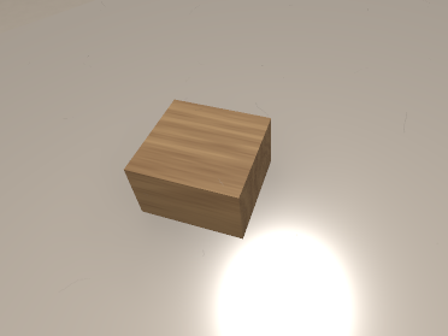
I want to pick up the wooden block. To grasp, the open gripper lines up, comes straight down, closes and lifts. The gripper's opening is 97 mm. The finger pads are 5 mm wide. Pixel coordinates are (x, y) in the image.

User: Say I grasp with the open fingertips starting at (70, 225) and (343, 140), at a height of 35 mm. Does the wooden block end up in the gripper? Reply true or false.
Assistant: false
